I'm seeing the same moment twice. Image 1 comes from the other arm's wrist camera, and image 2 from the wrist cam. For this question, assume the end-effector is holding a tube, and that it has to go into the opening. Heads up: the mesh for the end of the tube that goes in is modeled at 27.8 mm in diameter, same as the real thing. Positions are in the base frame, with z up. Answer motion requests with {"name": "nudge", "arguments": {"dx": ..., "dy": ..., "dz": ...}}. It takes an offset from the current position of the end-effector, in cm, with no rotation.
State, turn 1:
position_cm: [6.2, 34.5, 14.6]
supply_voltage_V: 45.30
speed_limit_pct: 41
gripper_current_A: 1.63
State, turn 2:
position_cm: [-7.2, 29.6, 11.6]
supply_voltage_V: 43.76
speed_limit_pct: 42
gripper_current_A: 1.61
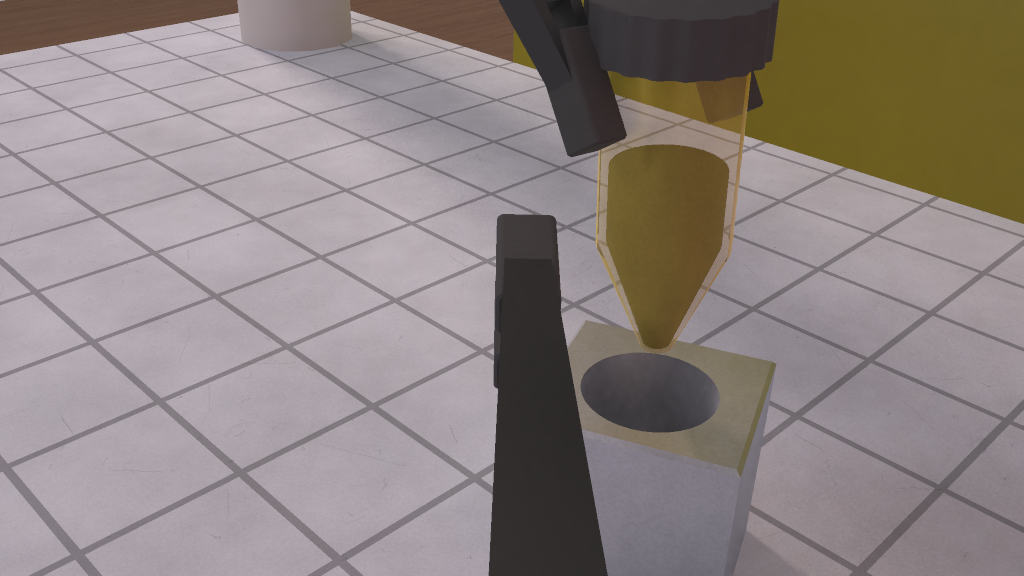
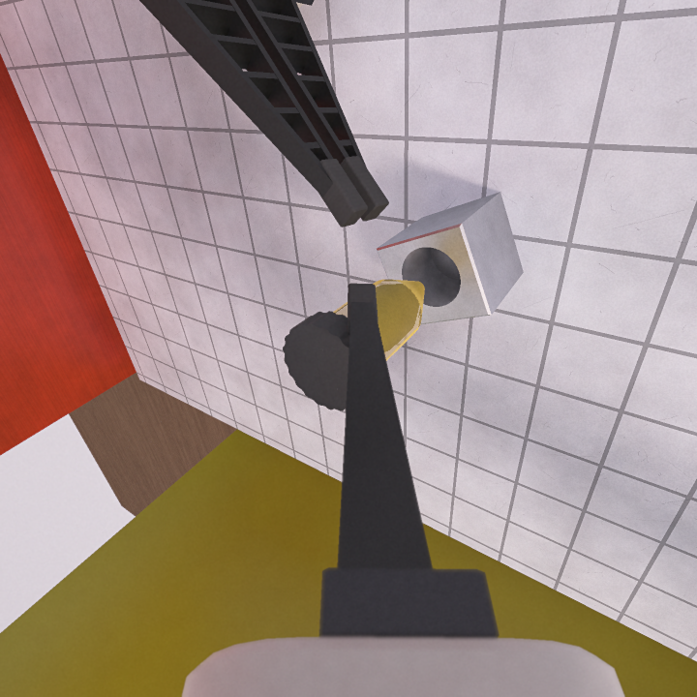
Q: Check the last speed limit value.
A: 42%

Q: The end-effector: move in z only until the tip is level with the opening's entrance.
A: {"name": "nudge", "arguments": {"dx": 0.0, "dy": 0.0, "dz": -1.2}}

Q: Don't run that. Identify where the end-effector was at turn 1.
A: [6.2, 34.5, 14.6]
